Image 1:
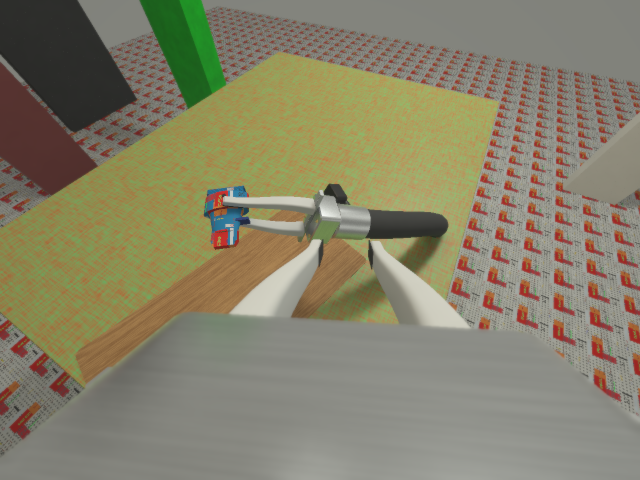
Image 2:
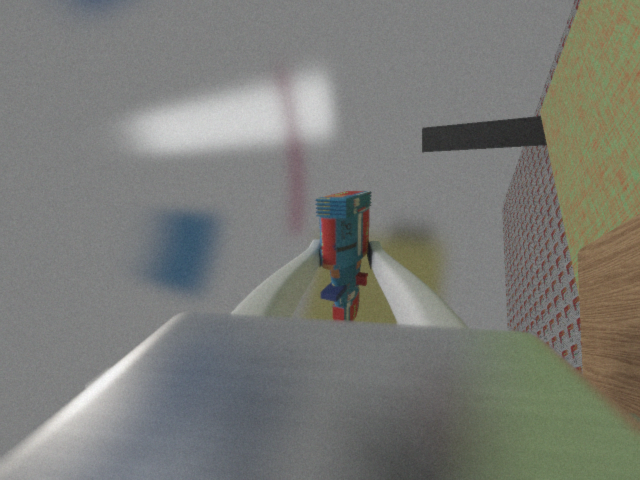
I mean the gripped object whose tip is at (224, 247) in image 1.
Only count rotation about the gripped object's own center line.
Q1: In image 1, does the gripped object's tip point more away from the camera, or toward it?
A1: toward

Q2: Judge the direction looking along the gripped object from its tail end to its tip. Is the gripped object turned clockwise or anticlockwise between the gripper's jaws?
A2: clockwise
